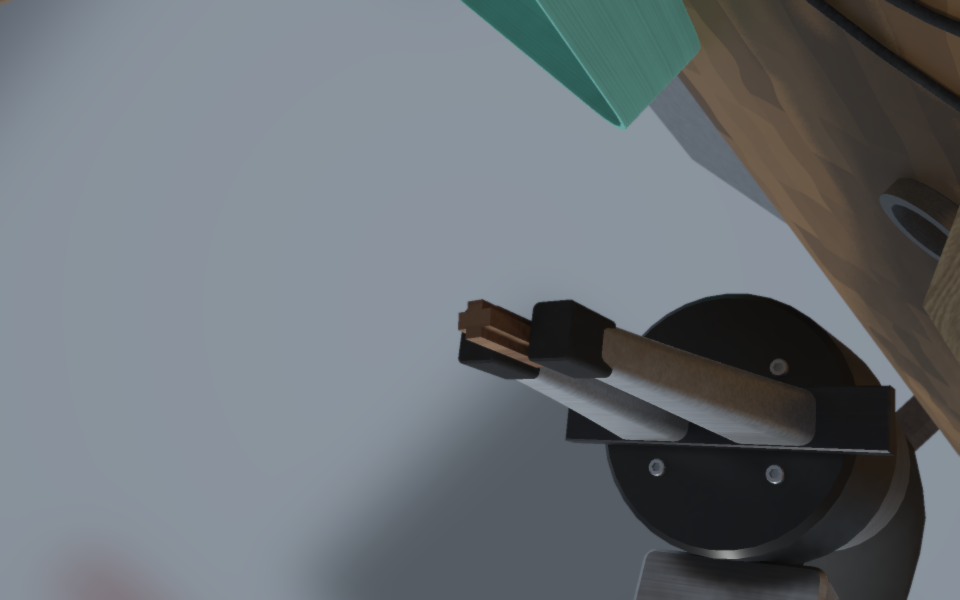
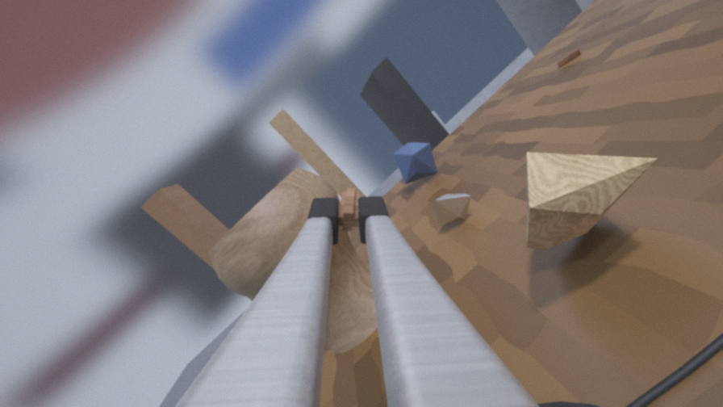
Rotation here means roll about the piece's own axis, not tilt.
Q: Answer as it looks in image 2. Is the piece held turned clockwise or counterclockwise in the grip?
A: clockwise

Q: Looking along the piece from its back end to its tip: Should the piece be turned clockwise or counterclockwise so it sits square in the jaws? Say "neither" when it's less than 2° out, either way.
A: counterclockwise

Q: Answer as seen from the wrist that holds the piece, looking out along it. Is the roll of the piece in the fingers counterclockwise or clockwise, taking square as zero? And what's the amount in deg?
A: clockwise, 5°
